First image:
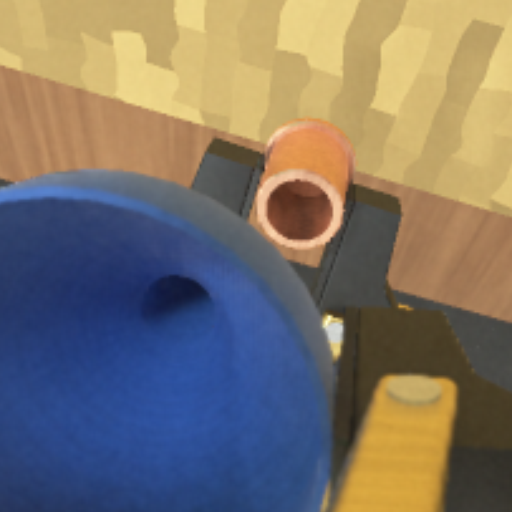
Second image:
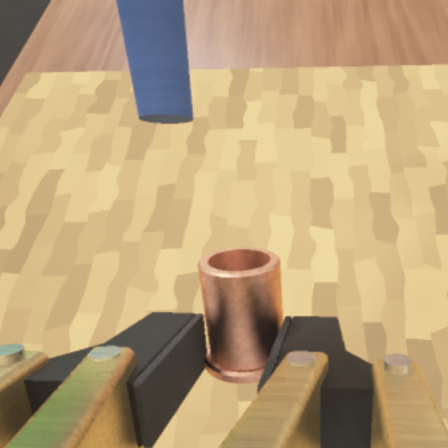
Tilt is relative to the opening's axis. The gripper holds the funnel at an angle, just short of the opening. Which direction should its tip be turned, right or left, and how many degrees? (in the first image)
Left, 4 degrees
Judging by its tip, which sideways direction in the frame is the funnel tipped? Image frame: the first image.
Right
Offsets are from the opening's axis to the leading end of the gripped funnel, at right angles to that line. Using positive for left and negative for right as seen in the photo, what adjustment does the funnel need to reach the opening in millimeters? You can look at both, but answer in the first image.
-10 mm
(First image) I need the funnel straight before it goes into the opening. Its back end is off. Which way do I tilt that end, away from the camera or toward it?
Away from the camera.
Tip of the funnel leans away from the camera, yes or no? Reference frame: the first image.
Yes
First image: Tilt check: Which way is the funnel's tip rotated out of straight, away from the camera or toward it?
The tip is rotated 14° away from the camera.
